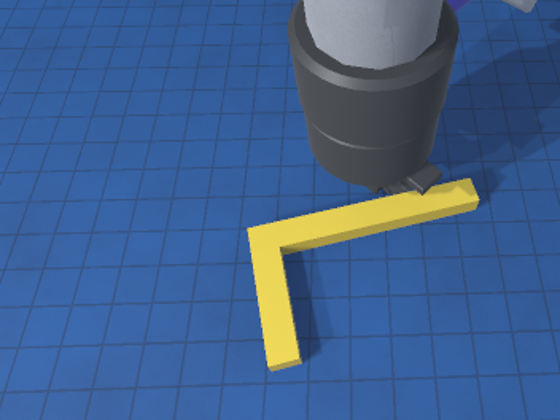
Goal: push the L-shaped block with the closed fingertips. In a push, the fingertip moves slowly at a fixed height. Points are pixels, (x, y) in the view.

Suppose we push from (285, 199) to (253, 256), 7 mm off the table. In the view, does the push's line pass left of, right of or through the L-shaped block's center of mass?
Left of it

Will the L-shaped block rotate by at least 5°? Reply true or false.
true
